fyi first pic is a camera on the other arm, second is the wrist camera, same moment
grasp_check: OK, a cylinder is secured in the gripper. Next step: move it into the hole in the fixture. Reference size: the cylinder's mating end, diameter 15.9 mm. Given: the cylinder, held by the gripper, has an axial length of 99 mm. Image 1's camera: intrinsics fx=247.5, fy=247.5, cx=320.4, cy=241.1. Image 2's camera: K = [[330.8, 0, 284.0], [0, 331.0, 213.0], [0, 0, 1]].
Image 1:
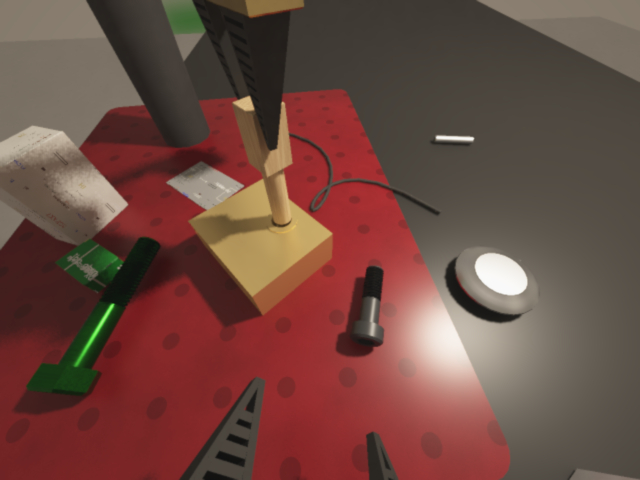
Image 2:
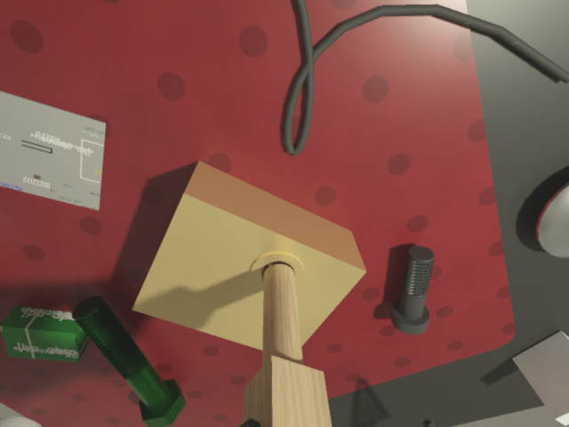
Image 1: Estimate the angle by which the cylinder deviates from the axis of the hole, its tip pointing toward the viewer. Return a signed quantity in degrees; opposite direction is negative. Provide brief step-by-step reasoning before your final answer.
If it were straight, the cylinder would be seen about 43° from end-on
It's seen about 43° from end-on
Its back end leans 43 - 43 = 0°
Final answer: 0

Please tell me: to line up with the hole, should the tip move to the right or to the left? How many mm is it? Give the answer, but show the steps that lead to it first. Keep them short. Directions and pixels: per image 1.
Tip at [282, 219], hole at [281, 219]
Gap along the axis ≈ 0.2 mm
Pushed straight in, it lands at [282, 219]
Its miss has a component of 1.3 px to the right
Scale that way ≈ 1.13 px/mm
Offset = 1.3 / 1.13 = 1.2 mm
Final answer: 1.2 mm left

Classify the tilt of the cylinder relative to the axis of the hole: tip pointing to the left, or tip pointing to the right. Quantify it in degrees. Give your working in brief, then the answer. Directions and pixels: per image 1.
Tip at [282, 219]
50 mm back along its center line: [272, 173]
If it were straight, that would be at [272, 173]
The difference has a component of 0.0 px to the right
At about 1.38 px/mm, that's 0.0 / 1.38 = 0.0 mm
Its back end leans asin(0.0 / 50) = 0° that way
Final answer: 0 degrees

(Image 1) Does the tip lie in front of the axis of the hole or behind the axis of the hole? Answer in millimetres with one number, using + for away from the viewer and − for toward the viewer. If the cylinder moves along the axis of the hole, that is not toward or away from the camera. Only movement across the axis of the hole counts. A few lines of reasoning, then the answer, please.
Image 1: tip at [282, 219], hole at [281, 219]
Image 2: tip at [279, 273], hole at [277, 274]
Let g be the gap along the axis, d the offset away from image 1's camera, and s the offset to the right in image 1
s ≈ 1.1 mm
In image 1 it looks 0.4 mm out along the axis: 0.68 g + 0.74 d = 0.4
In image 2 it looks -0.6 mm out along the axis: 0.67 g - 0.64 d - 0.38 s = -0.6
Solving: g = 0.1 mm, d = 0.4 mm
Final answer: 0.4
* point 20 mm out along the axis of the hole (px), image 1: [277, 203]
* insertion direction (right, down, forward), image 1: [0.02, 0.60, 0.80]
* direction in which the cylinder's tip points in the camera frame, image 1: [0.02, 0.60, 0.80]
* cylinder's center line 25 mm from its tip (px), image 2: [280, 310]
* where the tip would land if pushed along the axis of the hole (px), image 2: [279, 273]

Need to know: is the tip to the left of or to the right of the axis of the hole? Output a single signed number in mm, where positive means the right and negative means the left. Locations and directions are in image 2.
0.8
